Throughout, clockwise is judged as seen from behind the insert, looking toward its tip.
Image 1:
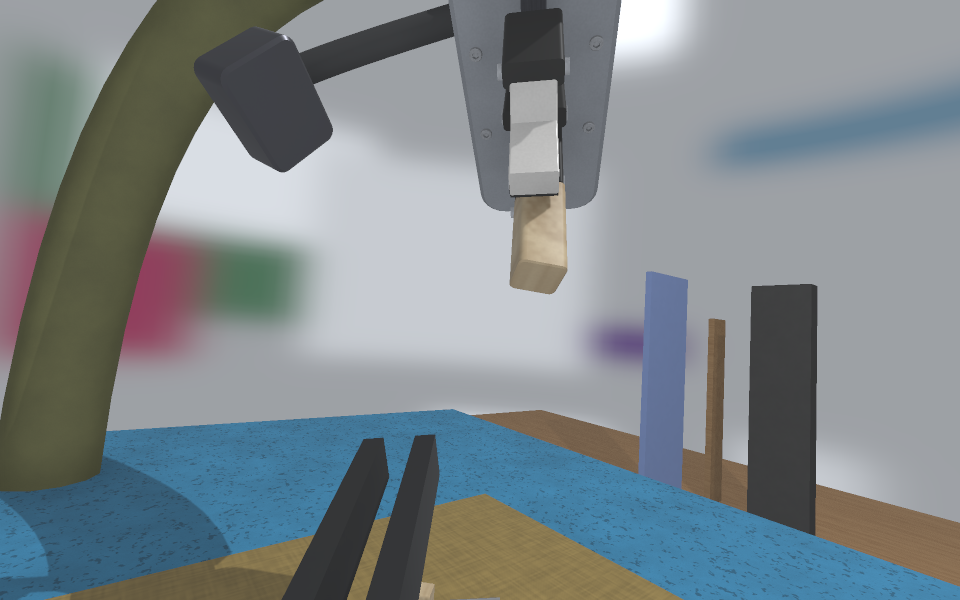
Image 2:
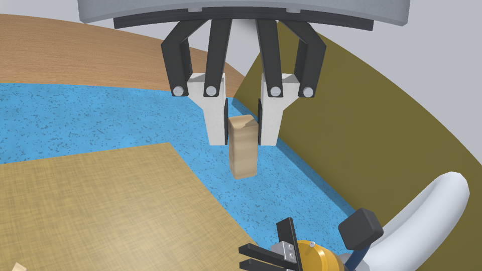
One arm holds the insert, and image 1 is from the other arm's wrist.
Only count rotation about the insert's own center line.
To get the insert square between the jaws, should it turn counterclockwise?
no
